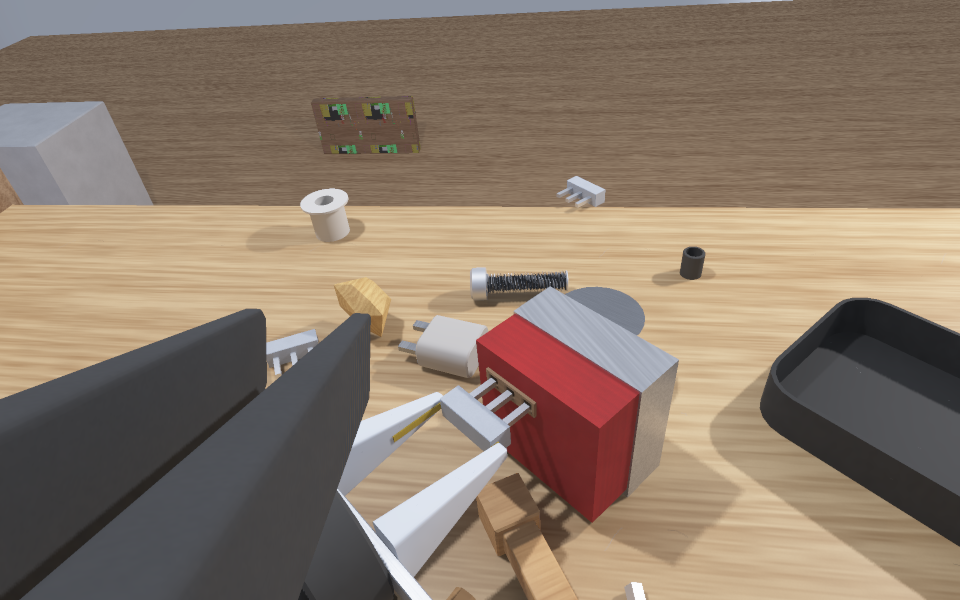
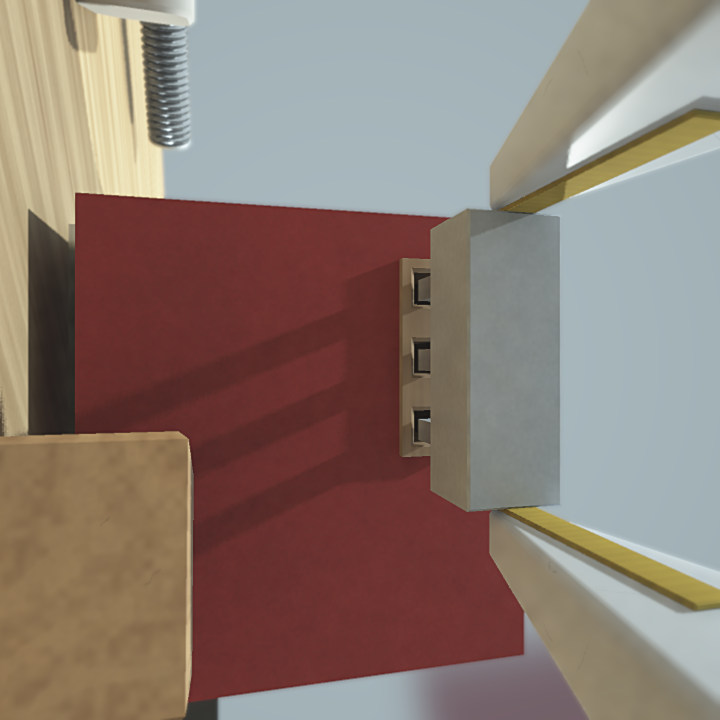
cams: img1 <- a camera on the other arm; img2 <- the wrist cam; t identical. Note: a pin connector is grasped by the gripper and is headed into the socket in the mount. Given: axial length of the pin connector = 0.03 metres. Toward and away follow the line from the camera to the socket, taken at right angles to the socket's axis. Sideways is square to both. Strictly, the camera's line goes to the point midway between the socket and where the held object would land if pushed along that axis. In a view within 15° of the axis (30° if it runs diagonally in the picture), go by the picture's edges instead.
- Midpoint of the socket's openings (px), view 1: (509,392)
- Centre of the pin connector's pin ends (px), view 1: (509,394)
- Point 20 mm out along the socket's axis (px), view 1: (480,415)
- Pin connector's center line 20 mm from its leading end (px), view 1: (480,416)
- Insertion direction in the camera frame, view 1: [0.74, -0.47, 0.47]
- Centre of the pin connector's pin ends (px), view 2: (428,359)
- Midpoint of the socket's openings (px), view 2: (430,357)
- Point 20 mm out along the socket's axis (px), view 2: (482,357)
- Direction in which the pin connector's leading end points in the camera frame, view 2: [-0.25, 0.00, 0.97]
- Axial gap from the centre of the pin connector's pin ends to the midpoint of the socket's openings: 0.2 mm
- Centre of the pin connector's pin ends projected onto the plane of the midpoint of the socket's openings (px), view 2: (428,359)
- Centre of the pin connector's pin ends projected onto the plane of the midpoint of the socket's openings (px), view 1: (510,394)
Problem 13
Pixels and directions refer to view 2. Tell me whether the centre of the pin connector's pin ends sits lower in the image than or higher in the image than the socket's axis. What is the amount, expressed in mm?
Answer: 0.4 mm lower
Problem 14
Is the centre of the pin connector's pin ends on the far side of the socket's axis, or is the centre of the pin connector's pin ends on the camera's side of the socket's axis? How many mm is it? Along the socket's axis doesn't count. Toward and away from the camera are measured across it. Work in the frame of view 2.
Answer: 0.5 mm to the camera's side
